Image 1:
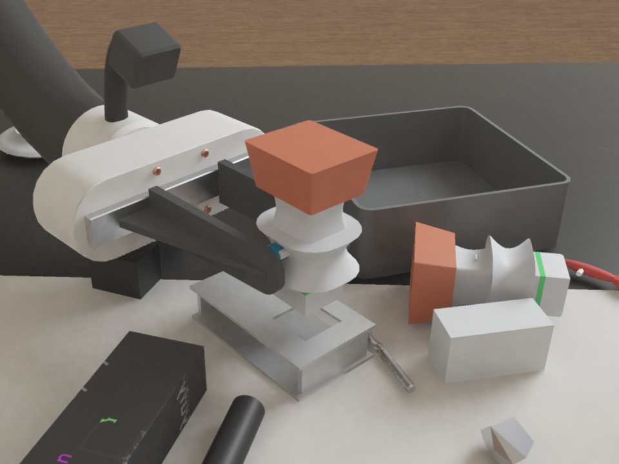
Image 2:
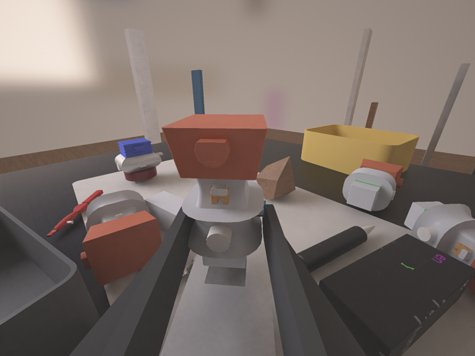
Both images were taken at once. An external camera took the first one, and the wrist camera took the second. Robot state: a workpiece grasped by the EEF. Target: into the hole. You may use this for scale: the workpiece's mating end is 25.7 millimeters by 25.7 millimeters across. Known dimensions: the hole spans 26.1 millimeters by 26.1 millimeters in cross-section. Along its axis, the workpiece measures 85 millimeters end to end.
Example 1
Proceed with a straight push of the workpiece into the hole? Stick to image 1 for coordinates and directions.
Yes. It's lined up and straight, so slide it straight in.

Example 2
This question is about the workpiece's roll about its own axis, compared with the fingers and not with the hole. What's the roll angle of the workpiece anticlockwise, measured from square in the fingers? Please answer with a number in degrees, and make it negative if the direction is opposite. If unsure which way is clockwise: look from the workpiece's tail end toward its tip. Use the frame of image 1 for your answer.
-5
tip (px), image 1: [307, 296]
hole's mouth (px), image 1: [306, 319]
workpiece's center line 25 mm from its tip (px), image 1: [308, 255]
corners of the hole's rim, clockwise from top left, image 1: [272, 317], [308, 299], [341, 321], [305, 341]
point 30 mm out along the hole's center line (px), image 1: [307, 271]
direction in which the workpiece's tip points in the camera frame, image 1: [-0.02, 0.87, 0.50]
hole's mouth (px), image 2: [227, 268]
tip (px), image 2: [227, 252]
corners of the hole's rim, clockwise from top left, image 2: [212, 252], [246, 255], [245, 286], [204, 283]
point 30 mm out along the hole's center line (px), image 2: [226, 233]
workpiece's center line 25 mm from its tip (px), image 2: [225, 220]
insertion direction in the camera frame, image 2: [0.00, 0.91, 0.41]
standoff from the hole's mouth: 15 mm
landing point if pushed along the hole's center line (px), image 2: [227, 268]
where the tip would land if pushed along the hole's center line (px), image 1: [306, 319]
